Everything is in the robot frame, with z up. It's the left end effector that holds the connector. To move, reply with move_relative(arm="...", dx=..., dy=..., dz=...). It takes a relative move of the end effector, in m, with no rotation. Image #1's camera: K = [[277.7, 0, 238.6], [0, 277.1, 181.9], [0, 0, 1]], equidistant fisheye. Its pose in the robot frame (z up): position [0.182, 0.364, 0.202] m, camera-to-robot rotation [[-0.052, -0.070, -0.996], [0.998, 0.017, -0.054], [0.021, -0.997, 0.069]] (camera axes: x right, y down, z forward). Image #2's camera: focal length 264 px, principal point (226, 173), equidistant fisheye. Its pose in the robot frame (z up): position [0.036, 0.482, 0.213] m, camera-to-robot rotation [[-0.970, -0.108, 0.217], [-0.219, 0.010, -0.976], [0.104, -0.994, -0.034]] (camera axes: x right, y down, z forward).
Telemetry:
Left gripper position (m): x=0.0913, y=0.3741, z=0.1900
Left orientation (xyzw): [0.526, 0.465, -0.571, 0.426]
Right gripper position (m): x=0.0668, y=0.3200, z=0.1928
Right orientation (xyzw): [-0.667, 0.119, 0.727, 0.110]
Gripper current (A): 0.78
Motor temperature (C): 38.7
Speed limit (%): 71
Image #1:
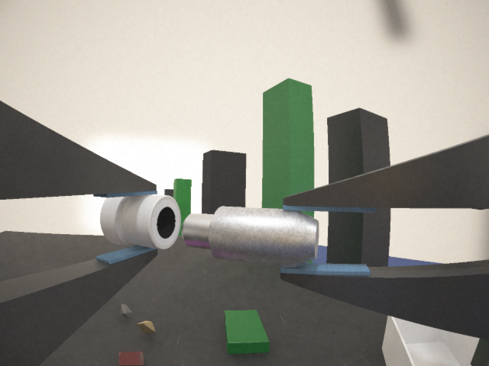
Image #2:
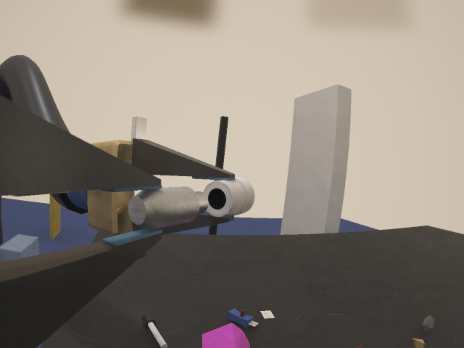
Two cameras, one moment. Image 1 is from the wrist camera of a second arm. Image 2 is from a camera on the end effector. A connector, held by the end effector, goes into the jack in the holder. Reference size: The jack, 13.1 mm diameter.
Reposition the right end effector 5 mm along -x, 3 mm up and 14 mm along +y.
move_relative(arm="right", dx=-0.0050, dy=0.0140, dz=0.0030)

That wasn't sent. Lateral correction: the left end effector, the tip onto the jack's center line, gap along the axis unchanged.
move_relative(arm="left", dx=-0.0026, dy=0.0009, dz=0.0014)

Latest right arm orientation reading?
[-0.667, 0.119, 0.727, 0.110]
